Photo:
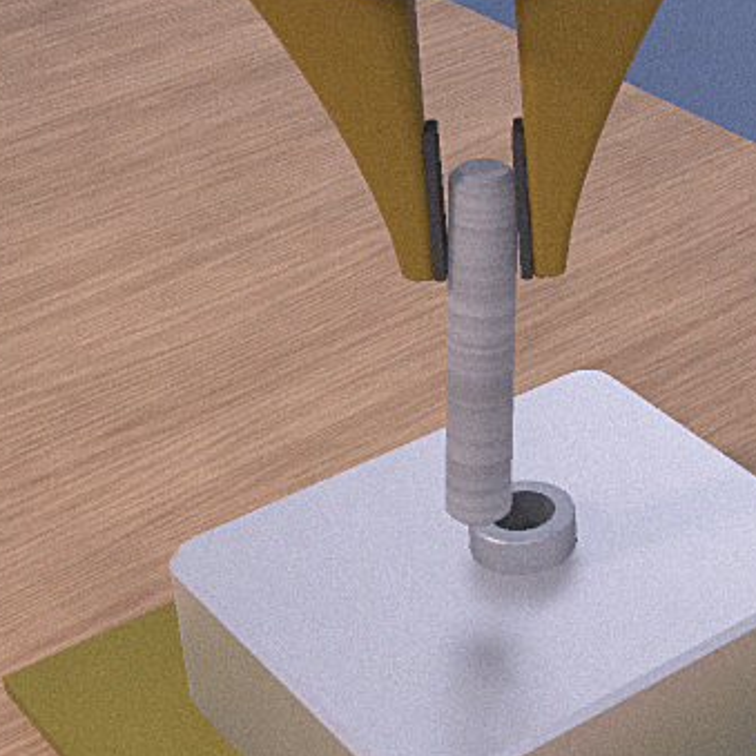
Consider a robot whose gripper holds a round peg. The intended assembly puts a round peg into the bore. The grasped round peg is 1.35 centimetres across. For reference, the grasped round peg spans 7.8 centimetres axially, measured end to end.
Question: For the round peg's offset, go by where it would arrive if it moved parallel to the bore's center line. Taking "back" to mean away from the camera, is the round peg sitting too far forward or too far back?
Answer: too far forward

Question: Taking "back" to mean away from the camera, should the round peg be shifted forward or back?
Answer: back

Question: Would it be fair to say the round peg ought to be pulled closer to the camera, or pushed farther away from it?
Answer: pushed

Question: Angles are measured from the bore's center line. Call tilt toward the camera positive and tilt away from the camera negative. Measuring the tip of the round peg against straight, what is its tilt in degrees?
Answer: +3°

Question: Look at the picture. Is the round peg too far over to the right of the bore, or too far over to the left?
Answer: left

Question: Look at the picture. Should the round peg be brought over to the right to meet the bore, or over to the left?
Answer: right

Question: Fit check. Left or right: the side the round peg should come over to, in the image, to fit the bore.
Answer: Right

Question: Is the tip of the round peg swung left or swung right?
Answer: It's swung left.

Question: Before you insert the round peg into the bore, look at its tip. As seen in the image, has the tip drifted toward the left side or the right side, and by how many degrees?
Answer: The left side, 5 degrees

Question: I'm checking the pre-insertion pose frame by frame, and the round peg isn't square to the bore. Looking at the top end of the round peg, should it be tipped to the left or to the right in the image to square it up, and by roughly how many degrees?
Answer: To the left, about 5°
